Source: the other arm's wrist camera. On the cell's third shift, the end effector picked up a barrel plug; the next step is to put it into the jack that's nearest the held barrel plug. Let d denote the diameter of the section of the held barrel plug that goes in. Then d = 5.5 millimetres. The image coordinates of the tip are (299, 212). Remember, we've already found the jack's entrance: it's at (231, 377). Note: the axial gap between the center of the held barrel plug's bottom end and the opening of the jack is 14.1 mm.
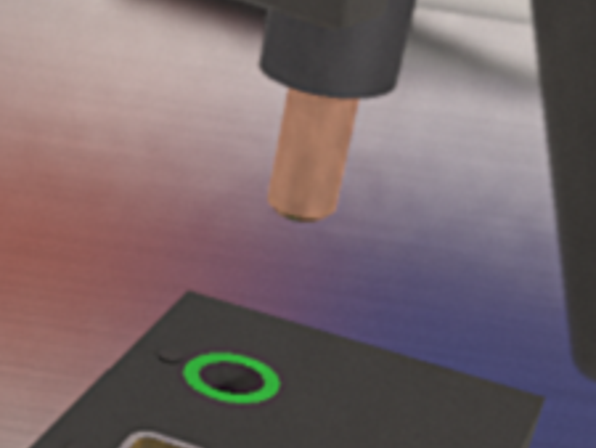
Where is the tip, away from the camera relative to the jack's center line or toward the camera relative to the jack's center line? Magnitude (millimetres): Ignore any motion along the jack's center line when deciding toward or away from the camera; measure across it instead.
away, 3 mm

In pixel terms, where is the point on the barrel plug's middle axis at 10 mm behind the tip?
(324, 87)

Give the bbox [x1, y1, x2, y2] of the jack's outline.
[197, 360, 265, 395]

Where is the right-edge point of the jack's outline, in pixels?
(265, 383)

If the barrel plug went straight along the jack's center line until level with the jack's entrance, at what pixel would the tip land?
(267, 369)
